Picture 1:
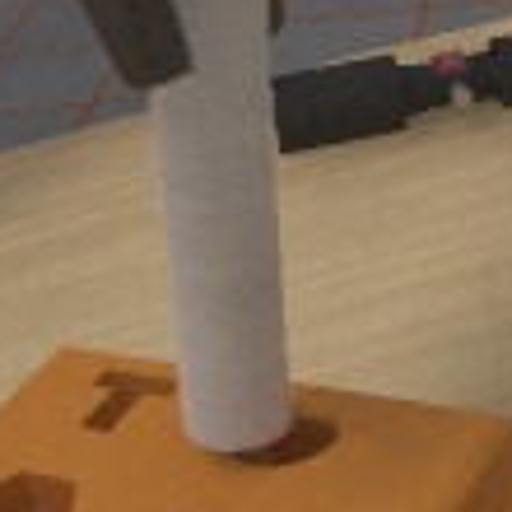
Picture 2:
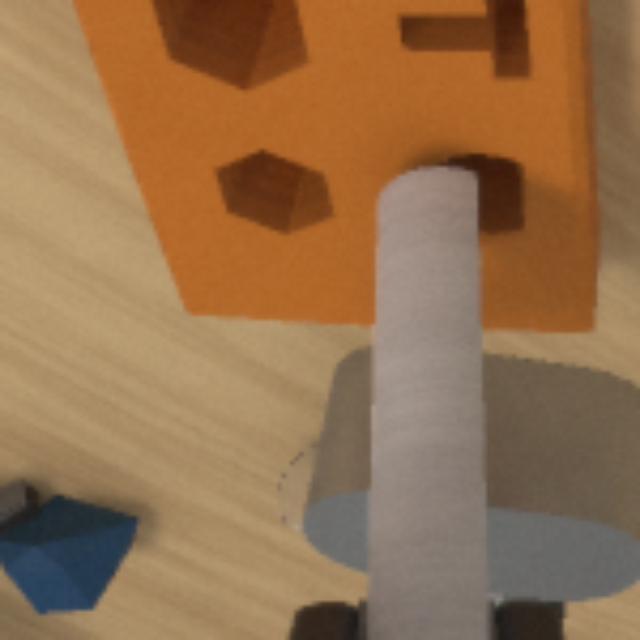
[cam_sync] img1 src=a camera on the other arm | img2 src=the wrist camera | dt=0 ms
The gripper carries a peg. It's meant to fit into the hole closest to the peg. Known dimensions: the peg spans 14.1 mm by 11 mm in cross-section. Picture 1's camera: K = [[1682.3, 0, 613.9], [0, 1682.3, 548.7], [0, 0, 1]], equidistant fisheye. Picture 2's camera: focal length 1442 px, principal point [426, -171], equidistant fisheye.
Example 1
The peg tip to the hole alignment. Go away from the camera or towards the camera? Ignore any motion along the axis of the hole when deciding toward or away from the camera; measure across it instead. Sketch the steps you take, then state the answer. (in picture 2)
Picture 2: tip at [439, 205], hole at [485, 200]
Picture 1: tip at [238, 422], hole at [283, 430]
Let g be the gap along the axis, d the offset away from picture 2's camera, and s the offset to the right in picture 2
s ≈ -5.1 mm
In picture 2 it looks 1.3 mm out along the axis: 0.77 g + 0.64 d + 0.01 s = 1.3
In picture 1 it looks 2.3 mm out along the axis: 0.83 g - 0.41 d + 0.38 s = 2.3
Solving: g = 3.9 mm, d = -2.5 mm
Final answer: away

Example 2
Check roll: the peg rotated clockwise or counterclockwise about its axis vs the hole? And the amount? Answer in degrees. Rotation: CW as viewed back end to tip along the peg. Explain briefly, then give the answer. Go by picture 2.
Across its tip, its midline runs from [391, 205] to [488, 205]
Matched to the hole, that would run from [391, 208] to [488, 201]
So it's rolled about 7° clockwise
Final answer: 7 degrees clockwise

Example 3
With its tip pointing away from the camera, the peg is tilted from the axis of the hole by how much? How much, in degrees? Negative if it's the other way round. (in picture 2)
-2

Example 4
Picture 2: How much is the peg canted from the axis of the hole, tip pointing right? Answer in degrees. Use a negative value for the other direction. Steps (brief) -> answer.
Tip at [439, 205]
50 mm back along its center line: [442, 620]
If it were straight, that would be at [373, 607]
The difference has a component of 70.3 px right
At about 10.87 px/mm, that's 70.3 / 10.87 = 6.5 mm
Its back end leans asin(6.5 / 50) = 7° that way, so its tip points left
Final answer: -7
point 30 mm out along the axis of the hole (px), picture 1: [239, 230]
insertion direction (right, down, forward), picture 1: [0.06, 0.76, 0.64]
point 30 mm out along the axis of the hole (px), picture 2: [456, 417]
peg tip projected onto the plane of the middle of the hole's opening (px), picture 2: [443, 180]
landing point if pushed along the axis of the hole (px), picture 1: [244, 446]
